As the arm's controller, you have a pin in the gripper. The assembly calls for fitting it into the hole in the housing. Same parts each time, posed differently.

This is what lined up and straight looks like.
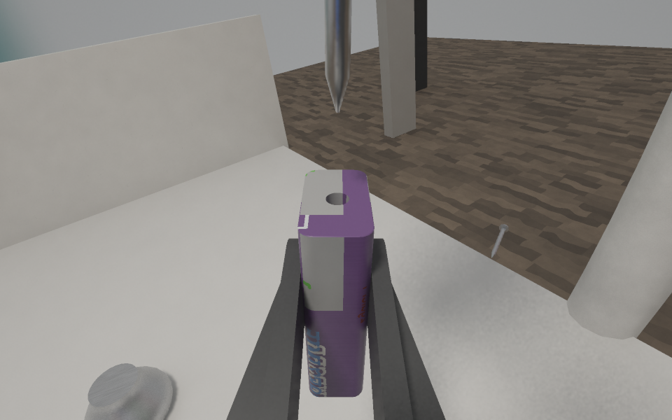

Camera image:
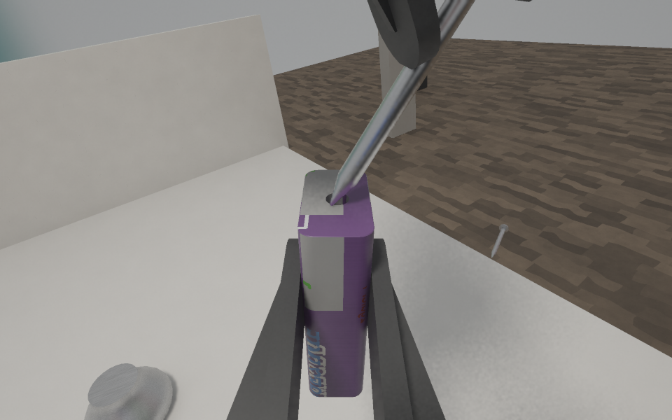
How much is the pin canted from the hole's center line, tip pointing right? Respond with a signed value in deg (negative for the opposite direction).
-31
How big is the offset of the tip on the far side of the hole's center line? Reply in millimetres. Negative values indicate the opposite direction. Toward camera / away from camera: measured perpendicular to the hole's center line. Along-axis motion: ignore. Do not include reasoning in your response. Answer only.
-4
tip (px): (330, 204)
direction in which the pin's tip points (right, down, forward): [-0.51, 0.80, 0.32]

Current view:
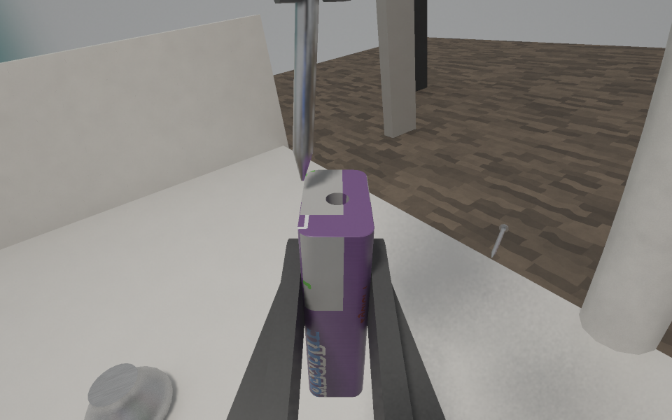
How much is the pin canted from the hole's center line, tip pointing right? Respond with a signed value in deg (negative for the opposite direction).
-4
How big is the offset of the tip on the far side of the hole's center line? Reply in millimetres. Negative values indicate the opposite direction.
5
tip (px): (302, 180)
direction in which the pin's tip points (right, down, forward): [-0.06, 0.92, 0.38]

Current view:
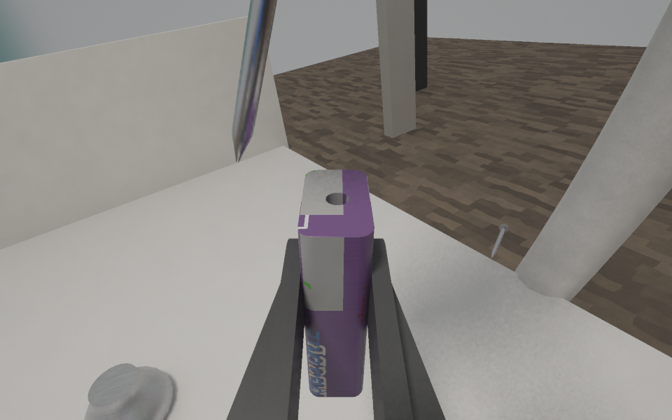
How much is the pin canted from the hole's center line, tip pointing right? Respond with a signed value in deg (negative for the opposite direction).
-16
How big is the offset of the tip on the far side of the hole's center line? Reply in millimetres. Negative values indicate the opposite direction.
8
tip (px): (237, 161)
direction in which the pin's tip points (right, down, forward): [-0.27, 0.84, 0.47]

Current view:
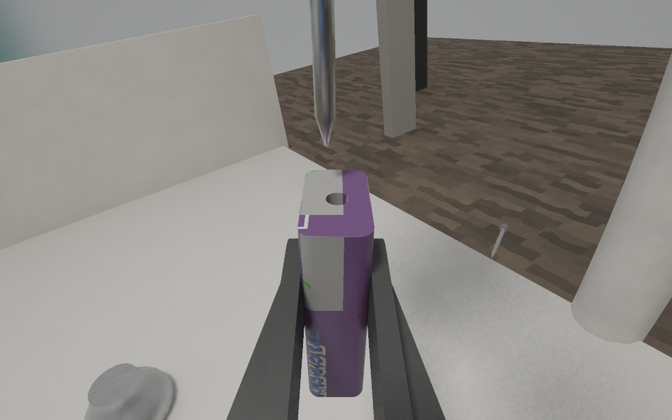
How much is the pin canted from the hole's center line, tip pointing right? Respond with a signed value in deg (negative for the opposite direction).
1
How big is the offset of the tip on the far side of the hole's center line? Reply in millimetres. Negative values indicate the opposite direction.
8
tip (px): (326, 146)
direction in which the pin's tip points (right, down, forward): [0.02, 0.86, 0.51]

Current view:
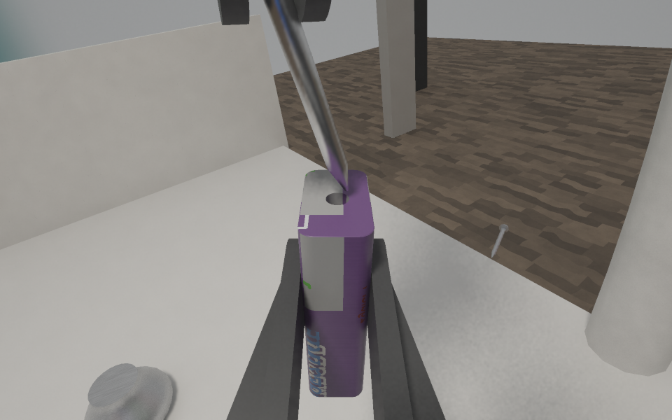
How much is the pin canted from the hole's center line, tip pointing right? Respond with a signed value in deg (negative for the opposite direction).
17
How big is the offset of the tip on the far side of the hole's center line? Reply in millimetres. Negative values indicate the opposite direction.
1
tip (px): (346, 190)
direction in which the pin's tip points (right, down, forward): [0.30, 0.75, 0.58]

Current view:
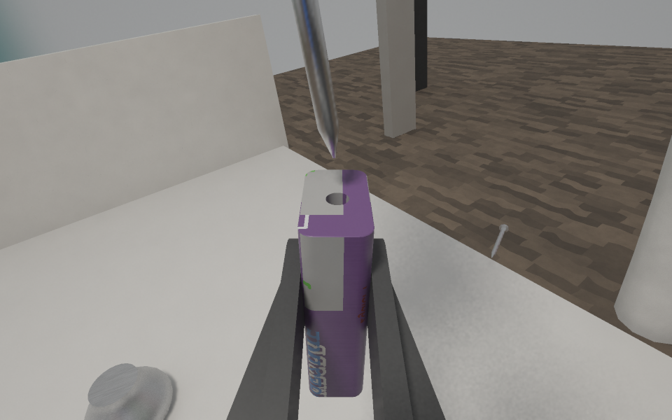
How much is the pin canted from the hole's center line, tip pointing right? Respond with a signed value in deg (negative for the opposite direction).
10
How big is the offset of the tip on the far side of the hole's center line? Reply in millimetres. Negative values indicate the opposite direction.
3
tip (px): (334, 157)
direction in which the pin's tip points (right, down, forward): [0.17, 0.84, 0.52]
